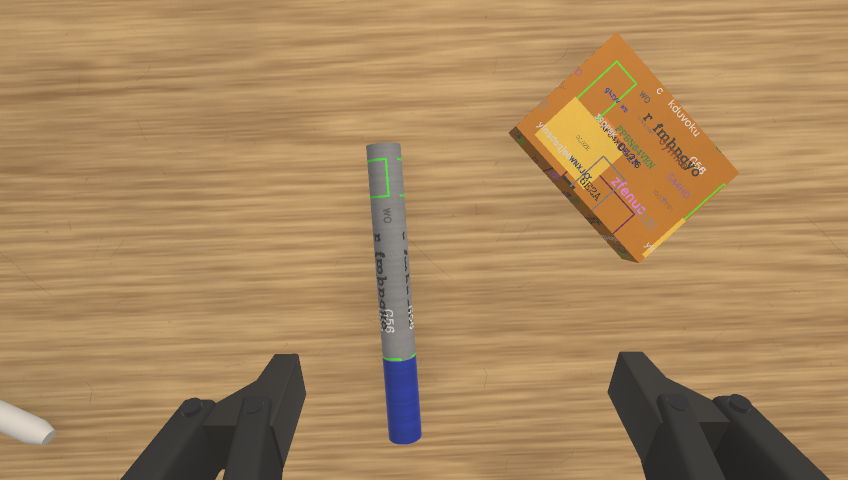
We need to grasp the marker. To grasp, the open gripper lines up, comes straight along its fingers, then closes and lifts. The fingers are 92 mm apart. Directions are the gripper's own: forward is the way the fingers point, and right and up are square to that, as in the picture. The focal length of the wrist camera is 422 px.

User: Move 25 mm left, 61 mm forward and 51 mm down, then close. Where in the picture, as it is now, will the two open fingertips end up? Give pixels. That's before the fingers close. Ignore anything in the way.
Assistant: (298, 355) and (489, 354)

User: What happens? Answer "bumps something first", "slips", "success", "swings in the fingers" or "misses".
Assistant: success
